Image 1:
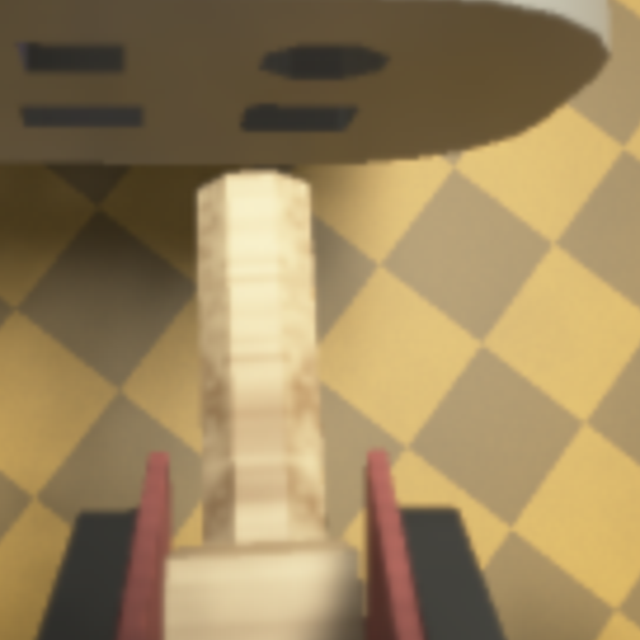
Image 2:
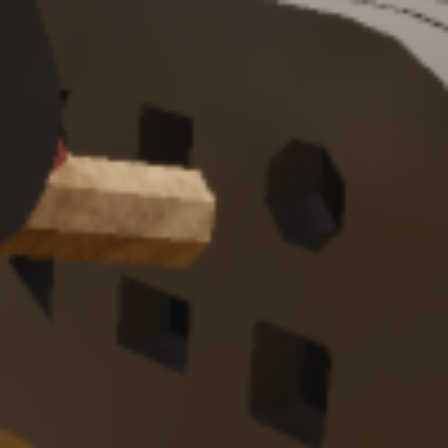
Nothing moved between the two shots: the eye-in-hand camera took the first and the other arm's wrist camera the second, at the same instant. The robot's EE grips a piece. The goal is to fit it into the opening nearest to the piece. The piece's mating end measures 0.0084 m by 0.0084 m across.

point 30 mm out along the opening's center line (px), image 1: (331, 461)
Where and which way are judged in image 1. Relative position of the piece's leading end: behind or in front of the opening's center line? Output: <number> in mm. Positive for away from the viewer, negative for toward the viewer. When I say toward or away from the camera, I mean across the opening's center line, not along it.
2
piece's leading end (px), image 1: (253, 191)
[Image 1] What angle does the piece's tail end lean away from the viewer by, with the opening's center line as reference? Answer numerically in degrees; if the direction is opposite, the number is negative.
-12
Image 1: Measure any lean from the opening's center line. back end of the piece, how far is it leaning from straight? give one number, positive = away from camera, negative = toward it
-12°
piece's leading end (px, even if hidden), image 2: (182, 217)
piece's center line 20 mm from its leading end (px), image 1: (263, 451)
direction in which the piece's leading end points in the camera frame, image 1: [-0.04, -0.92, 0.38]
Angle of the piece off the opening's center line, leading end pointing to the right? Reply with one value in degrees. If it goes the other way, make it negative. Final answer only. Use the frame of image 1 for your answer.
-2
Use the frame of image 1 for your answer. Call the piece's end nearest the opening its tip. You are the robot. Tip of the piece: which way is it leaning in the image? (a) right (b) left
b
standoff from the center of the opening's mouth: 10 mm
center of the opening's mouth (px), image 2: (304, 195)
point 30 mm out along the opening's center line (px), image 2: (34, 242)
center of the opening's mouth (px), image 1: (323, 62)
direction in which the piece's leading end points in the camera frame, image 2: [0.71, 0.08, 0.70]
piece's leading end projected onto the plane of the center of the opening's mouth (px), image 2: (261, 203)
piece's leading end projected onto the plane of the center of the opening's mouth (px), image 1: (252, 69)
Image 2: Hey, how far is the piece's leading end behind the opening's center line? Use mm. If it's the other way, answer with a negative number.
6
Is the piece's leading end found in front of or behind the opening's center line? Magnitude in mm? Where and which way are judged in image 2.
behind, 6 mm
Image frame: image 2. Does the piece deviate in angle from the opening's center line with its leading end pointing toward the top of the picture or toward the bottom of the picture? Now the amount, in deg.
down, 11°
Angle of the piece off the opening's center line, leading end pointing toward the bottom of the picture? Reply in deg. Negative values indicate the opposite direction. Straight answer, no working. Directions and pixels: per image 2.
11
